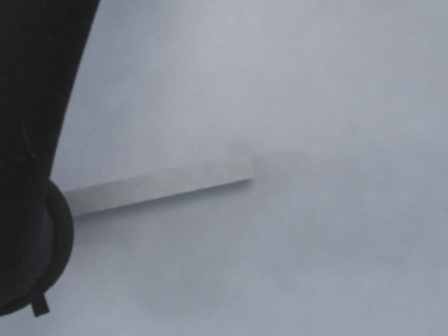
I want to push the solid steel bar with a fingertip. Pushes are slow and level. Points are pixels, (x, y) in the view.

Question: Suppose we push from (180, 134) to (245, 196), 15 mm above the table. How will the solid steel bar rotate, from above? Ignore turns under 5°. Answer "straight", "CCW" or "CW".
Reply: CW
